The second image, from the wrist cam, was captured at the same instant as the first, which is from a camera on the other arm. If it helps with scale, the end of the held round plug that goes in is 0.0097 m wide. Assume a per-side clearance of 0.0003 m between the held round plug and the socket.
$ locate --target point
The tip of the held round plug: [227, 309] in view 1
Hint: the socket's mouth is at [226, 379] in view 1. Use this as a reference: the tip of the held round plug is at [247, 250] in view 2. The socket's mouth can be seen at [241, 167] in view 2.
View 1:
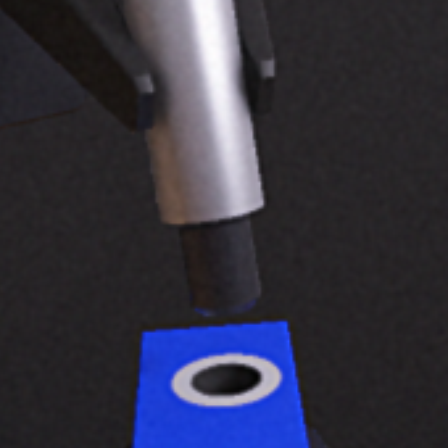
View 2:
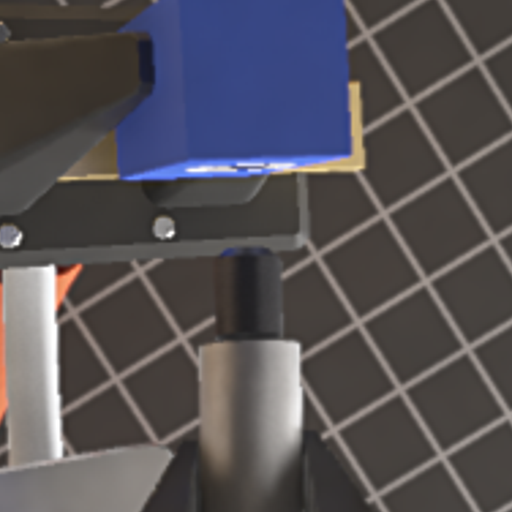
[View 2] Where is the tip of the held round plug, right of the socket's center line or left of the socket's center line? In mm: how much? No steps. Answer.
0 mm
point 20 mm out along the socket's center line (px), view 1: [218, 251]
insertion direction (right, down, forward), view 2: [-0.06, -1.00, 0.01]
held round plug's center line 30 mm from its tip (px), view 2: [251, 459]
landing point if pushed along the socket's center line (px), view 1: [232, 386]
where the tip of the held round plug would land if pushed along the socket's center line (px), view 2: [242, 168]

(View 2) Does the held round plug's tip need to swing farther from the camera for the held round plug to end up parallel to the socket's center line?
no

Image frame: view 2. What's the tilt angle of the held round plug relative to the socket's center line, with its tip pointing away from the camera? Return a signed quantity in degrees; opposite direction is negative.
+11

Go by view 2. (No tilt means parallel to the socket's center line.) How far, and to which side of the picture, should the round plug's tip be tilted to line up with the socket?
2° to the left

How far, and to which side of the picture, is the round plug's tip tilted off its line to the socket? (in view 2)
2° to the right
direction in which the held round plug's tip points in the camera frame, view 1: [0.13, 0.97, 0.18]
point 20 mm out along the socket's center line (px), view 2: [249, 306]
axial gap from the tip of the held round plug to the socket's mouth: 12 mm
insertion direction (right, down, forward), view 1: [0.02, 0.94, 0.35]
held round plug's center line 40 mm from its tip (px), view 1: [181, 21]

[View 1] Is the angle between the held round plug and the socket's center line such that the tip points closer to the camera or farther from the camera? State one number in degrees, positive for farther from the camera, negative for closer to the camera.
-10

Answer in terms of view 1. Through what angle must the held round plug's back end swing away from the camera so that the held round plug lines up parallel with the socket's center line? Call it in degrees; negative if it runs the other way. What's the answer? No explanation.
-10

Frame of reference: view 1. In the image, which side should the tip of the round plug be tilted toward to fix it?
Left

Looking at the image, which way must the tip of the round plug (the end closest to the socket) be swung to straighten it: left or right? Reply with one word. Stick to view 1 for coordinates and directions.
left
